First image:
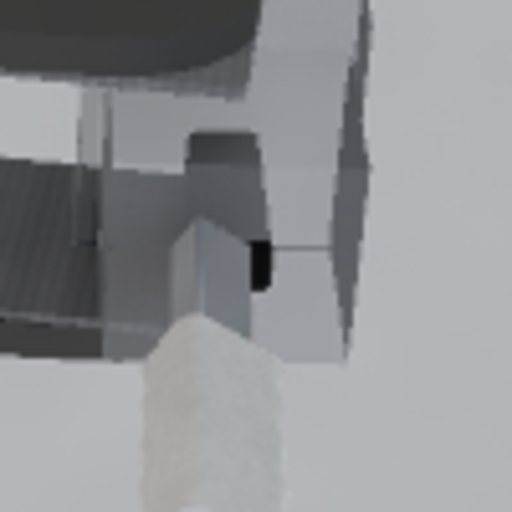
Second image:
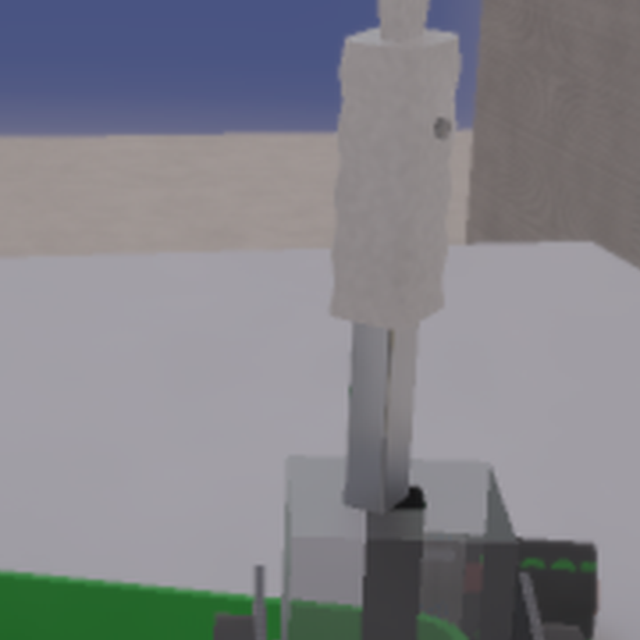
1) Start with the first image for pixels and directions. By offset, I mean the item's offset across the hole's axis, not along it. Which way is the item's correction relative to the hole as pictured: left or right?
Right
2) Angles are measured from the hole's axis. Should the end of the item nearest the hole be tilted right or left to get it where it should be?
left
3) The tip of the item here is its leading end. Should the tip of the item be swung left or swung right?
It should be swung left.
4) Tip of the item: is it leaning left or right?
Right.
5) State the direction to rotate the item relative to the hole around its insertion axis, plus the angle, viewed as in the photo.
counterclockwise, 31°
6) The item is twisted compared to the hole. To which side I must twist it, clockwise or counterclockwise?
Counterclockwise
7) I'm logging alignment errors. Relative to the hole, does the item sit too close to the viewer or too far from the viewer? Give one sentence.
It sits too close to the viewer.
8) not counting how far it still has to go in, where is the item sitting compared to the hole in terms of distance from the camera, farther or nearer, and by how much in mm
nearer, 1.7 mm
